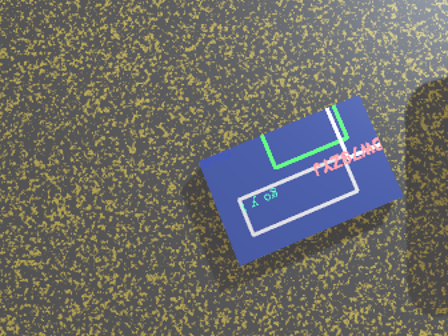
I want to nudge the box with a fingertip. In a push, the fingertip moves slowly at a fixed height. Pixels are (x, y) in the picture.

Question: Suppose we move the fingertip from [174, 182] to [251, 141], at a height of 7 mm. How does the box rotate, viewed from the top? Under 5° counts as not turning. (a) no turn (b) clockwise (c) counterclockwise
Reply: b
